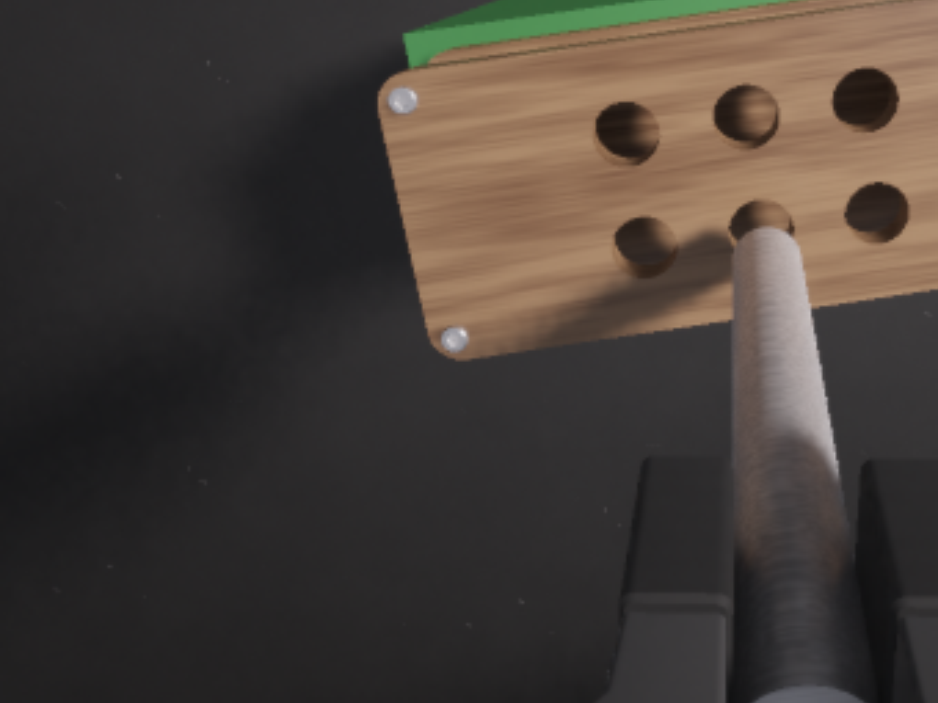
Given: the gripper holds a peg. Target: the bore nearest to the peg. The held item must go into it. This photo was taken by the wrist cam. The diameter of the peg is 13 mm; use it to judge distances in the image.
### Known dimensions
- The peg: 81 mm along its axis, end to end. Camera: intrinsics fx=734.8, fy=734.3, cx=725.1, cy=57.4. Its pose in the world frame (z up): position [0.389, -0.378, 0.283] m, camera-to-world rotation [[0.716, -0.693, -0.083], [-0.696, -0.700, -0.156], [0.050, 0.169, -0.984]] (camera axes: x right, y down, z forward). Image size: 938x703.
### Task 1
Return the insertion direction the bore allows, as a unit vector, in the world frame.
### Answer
[0.00, 0.00, -1.00]
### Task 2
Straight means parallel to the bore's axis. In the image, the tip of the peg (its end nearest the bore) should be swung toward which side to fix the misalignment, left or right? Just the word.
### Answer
left
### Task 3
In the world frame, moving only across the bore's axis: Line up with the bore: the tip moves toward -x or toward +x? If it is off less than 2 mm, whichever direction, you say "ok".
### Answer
ok
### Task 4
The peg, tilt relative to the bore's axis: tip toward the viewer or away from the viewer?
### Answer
Toward
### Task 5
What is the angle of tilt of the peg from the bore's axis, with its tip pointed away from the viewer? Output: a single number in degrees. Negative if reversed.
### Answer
-3
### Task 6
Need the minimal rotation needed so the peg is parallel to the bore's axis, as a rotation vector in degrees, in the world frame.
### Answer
[-1, 6, 0]
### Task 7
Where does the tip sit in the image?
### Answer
(766, 258)
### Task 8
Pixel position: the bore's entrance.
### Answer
(761, 230)
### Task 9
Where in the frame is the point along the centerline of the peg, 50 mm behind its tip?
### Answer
(784, 460)
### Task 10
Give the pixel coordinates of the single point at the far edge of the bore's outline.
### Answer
(768, 260)
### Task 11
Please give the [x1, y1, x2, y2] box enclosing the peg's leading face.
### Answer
[732, 227, 800, 288]
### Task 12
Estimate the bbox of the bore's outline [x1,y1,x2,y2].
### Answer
[728, 199, 793, 261]
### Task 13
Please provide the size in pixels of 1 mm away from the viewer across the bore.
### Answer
4.6
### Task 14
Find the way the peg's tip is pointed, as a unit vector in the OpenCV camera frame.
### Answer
[0.01, -0.24, 0.97]
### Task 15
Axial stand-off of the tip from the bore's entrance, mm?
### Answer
11 mm
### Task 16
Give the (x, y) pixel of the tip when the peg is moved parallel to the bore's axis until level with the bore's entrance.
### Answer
(760, 234)
